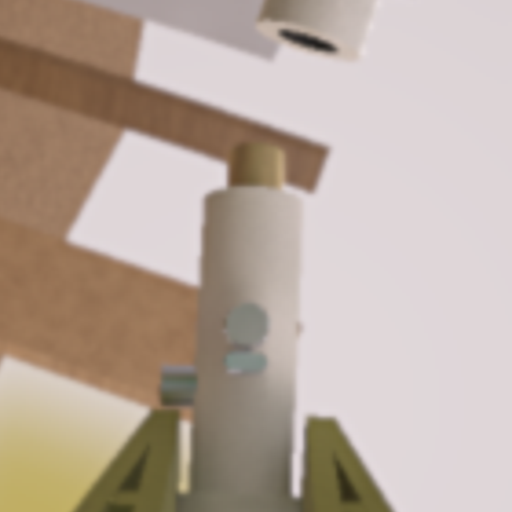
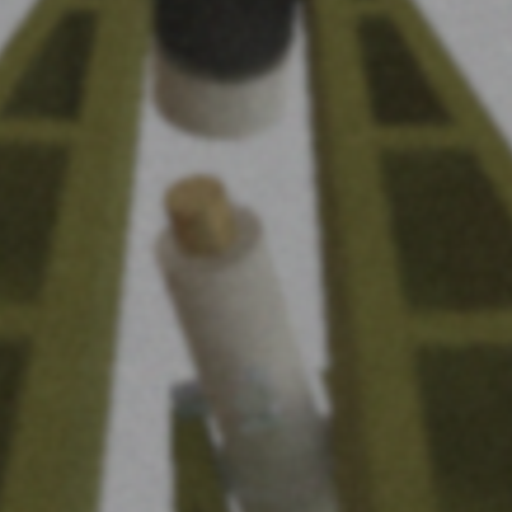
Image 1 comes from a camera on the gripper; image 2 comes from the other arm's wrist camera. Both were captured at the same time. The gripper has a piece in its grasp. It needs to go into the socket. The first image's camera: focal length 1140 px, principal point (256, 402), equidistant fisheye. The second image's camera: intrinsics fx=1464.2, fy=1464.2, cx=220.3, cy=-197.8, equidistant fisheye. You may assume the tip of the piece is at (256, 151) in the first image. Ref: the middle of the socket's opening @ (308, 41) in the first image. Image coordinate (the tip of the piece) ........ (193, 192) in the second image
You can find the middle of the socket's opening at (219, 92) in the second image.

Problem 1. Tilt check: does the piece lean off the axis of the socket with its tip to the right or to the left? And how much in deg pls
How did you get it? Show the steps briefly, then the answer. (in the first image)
Tip at (256, 151)
30 mm back along its center line: (243, 405)
If it were straight, that would be at (179, 394)
The difference has a component of 63.5 px to the right
At about 8.69 px/mm, that's 63.5 / 8.69 = 7.3 mm
Its back end leans asin(7.3 / 30) = 14° that way, so its tip points to the left
So: left, 14°

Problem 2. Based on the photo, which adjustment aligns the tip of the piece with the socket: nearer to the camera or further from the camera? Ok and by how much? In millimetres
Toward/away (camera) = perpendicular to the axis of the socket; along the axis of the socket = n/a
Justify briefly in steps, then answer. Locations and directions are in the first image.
The first image: tip at (256, 151), socket at (308, 41)
The second image: tip at (193, 192), socket at (219, 92)
Let g be the gap along the axis, d the offset away from the first image's camera, and s the offset to the right in the first image
s ≈ -1.9 mm
In the first image it looks 14.2 mm out along the axis: 0.98 g + 0.22 d = 14.2
In the second image it looks 10.3 mm out along the axis: 0.73 g - 0.67 d - 0.16 s = 10.3
Solving: g = 14.3 mm, d = 0.7 mm
So: nearer, 0.7 mm

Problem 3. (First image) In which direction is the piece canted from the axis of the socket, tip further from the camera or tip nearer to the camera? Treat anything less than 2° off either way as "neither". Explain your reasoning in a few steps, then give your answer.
If it were straight, the piece would be seen about 83° from end-on
It's seen about 71° from end-on
Its back end leans 83 - 71 = 12° nearer to the camera, so its tip points further from the camera
So: further
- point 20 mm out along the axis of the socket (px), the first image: (257, 201)
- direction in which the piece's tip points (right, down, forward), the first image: [0.05, -0.99, 0.11]
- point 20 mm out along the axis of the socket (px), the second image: (210, 232)
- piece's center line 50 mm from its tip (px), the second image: (295, 504)
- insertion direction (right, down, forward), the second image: [0.05, -0.85, -0.53]
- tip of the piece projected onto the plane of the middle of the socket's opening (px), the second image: (198, 89)
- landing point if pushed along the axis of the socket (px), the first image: (292, 37)
